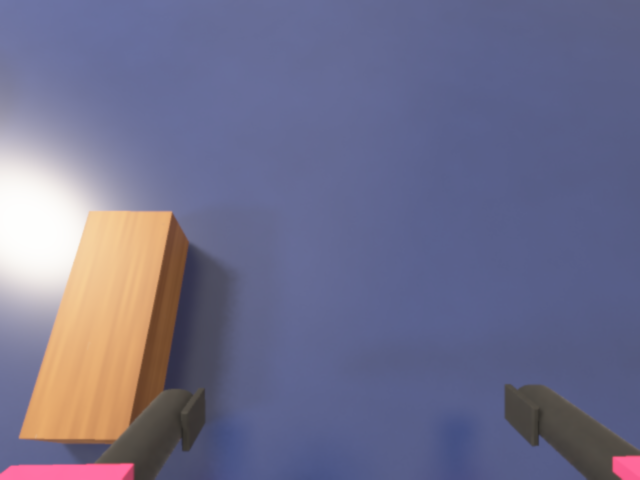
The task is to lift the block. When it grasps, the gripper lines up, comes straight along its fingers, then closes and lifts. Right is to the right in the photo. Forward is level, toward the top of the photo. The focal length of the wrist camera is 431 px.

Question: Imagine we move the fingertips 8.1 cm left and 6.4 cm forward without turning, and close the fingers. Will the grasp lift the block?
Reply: No

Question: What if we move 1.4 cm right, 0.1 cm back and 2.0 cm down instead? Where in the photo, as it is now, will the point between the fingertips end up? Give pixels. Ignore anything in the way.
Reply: (394, 414)

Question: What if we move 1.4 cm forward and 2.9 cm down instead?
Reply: (347, 370)
